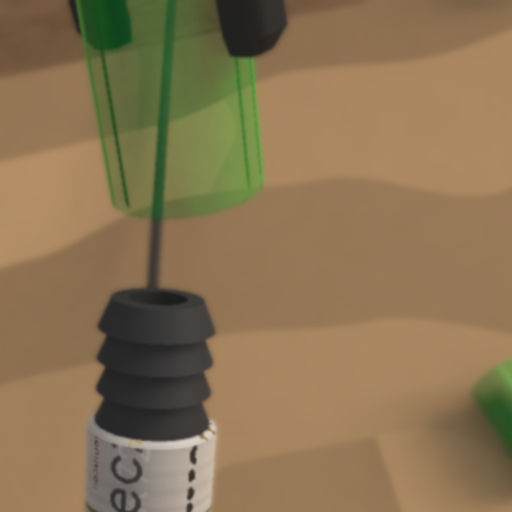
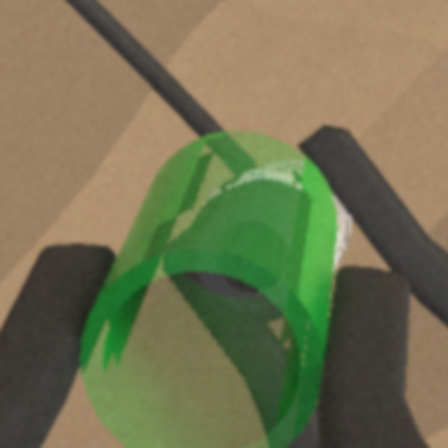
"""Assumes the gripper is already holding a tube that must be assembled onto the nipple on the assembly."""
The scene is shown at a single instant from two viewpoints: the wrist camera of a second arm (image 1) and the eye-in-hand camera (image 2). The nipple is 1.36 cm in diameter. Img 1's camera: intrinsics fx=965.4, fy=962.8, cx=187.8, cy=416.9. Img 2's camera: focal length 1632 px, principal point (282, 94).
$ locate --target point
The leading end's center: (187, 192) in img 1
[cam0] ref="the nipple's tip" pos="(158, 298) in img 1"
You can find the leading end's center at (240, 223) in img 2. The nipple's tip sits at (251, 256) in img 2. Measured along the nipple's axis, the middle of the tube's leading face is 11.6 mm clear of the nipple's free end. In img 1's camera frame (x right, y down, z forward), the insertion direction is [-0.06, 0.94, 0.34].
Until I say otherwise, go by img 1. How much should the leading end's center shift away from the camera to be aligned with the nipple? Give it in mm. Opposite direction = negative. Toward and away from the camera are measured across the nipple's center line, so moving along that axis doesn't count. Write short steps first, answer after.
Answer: Leading end at (187, 192), nipple at (158, 298)
Gap along the axis ≈ 11.6 mm
Pushed straight on, it lands at (181, 293)
Its miss has a component of 5.5 px away from the camera
Scale that way ≈ 1.98 px/mm
Offset = 5.5 / 1.98 = 2.8 mm
Answer: -2.8
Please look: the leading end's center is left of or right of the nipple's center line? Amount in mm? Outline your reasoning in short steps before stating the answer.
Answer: Leading end at (187, 192), nipple at (158, 298)
Gap along the axis ≈ 11.6 mm
Pushed straight on, it lands at (181, 293)
Its miss has a component of 23.3 px right
Scale that way ≈ 8.73 px/mm
Offset = 23.3 / 8.73 = 2.7 mm
Answer: right, 2.7 mm
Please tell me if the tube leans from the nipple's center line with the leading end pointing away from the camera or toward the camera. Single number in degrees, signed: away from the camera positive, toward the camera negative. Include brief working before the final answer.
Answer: If it were straight, the tube would be seen about 83° from end-on
It's seen about 72° from end-on
Its tail end leans 83 - 72 = 11° toward the camera, so its leading end points away from the camera
Answer: 11
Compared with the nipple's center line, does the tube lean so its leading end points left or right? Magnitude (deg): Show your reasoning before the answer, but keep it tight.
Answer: Leading end at (187, 192)
10 mm back along its center line: (175, 101)
If it were straight, that would be at (192, 98)
The difference has a component of 17.1 px left
At about 9.32 px/mm, that's 17.1 / 9.32 = 1.8 mm
Its tail end leans asin(1.8 / 10) = 10° that way, so its leading end points right
Answer: right, 10°
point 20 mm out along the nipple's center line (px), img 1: (166, 113)
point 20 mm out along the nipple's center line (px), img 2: (230, 276)
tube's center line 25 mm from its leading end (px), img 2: (209, 337)
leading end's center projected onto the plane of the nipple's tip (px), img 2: (252, 215)
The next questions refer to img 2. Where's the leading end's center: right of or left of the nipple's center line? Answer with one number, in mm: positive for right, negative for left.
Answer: 0.0
